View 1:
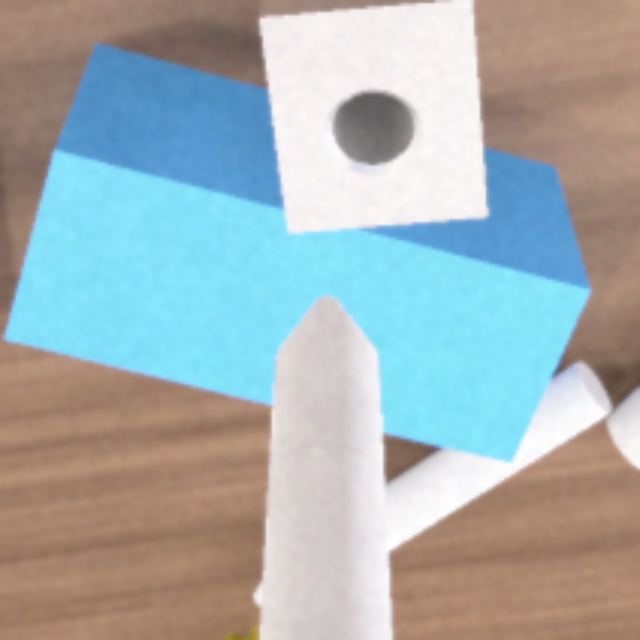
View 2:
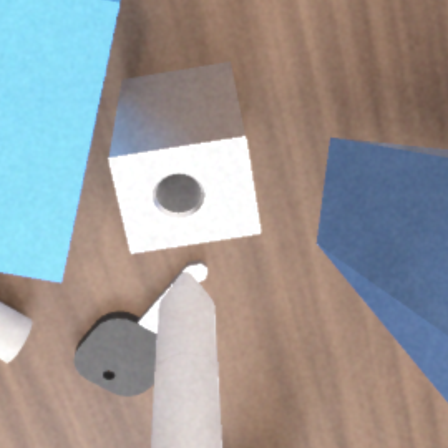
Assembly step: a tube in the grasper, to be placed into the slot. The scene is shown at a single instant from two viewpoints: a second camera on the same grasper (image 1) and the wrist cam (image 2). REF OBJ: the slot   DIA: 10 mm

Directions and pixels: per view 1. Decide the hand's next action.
Move the tube 5 mm right and 2 mm away from the camera. Then push it straight in.
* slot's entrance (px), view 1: [373, 132]
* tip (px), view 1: [327, 305]
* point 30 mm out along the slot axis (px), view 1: [380, 286]
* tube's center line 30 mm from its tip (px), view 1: [326, 564]
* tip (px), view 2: [186, 277]
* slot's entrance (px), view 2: [178, 195]
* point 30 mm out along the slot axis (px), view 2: [180, 284]
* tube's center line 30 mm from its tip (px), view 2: [186, 419]
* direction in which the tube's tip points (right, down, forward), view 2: [0.00, -0.37, 0.93]
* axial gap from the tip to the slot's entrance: 35 mm
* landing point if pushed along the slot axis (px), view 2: [183, 174]
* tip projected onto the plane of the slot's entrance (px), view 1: [329, 122]

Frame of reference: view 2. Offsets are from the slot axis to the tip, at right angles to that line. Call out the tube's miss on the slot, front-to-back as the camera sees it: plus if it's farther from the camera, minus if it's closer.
-5 mm
